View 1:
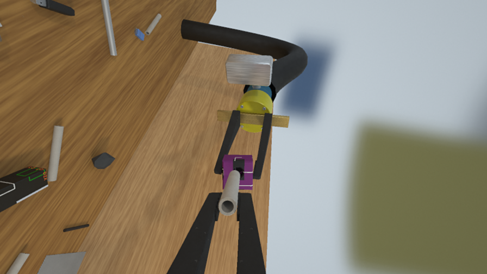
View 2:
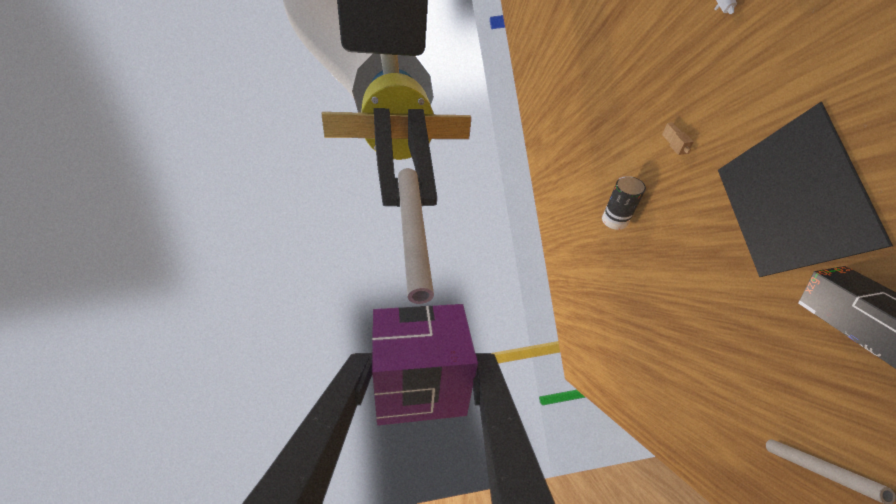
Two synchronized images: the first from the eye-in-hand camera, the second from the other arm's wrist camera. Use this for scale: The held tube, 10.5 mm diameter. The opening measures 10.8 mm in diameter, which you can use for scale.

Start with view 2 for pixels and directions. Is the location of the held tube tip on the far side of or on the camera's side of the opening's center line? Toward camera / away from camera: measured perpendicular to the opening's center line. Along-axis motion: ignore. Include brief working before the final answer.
View 2: tip at (420, 296), opening at (416, 326)
View 1: tip at (234, 175), opening at (237, 172)
Let g be the gap along the axis, d the offset away from view 2's camera, and s the offset to the right in view 2
s ≈ 2.8 mm
In view 2 it looks 11.5 mm out along the axis: 0.77 g - 0.64 d + 0.01 s = 11.5
In view 1 it looks 3.2 mm out along the axis: 0.33 g + 0.94 d - 0.01 s = 3.2
Solving: g = 13.7 mm, d = -1.4 mm
Final answer: camera's side

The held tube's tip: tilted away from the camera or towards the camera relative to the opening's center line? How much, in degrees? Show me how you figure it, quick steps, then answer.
Tip at (420, 296)
50 mm back along its center line: (411, 213)
If it were straight, that would be at (411, 225)
The difference has a component of 11.9 px towards the camera
At about 1.69 px/mm, that's 11.9 / 1.69 = 7.0 mm
Its rear end leans asin(7.0 / 50) = 8° that way, so its tip points away from the camera
Final answer: away, 8 degrees

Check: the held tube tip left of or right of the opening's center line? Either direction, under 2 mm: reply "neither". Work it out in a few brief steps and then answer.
Tip at (420, 296), opening at (416, 326)
Gap along the axis ≈ 13.8 mm
Pushed straight in, it lands at (424, 322)
Its miss has a component of 7.7 px right
Scale that way ≈ 2.71 px/mm
Offset = 7.7 / 2.71 = 2.8 mm
Final answer: right
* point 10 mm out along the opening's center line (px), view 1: (237, 176)
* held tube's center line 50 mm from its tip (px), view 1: (231, 190)
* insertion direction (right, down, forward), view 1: [0.01, -0.16, 0.99]
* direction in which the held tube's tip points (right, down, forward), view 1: [0.00, -0.02, 1.00]
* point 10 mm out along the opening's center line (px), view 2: (414, 306)
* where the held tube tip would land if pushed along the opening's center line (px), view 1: (235, 170)
